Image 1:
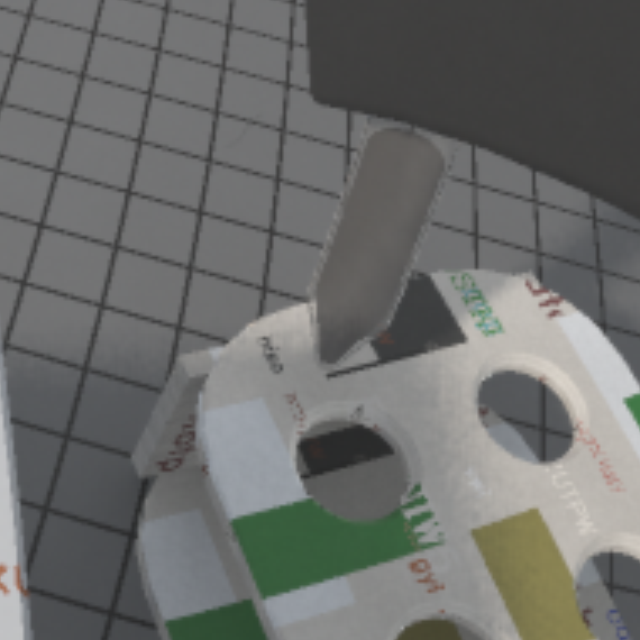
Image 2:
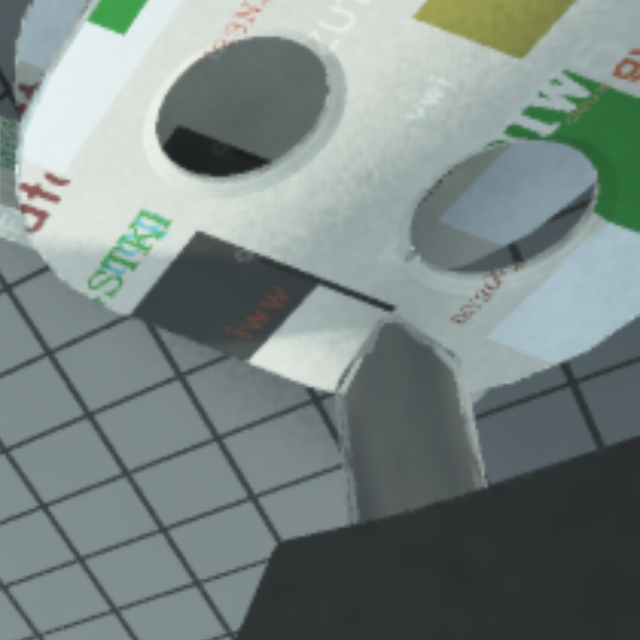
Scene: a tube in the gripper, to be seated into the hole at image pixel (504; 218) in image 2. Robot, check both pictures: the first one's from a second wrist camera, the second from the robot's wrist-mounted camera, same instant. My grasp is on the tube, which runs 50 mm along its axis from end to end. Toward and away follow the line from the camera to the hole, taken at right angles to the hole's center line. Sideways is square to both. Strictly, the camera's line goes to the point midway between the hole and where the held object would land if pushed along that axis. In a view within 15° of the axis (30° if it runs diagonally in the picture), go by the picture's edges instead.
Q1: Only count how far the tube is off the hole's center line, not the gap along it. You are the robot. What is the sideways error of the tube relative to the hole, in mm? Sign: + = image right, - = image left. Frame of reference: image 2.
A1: -10.2 mm
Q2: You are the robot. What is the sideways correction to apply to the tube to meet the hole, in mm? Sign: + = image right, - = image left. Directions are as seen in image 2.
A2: +10.2 mm
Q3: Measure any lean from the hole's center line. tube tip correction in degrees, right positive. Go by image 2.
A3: -5.3
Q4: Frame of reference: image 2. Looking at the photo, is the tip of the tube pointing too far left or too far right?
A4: It's pointing too far right.
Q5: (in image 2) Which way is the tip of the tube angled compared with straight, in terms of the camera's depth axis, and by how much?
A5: Toward the camera, 3.9°
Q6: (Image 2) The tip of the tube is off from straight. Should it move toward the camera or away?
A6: away
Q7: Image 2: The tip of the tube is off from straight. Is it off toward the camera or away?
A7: toward
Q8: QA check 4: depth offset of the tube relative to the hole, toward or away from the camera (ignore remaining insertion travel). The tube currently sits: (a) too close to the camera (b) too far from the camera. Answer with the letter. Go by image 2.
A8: b
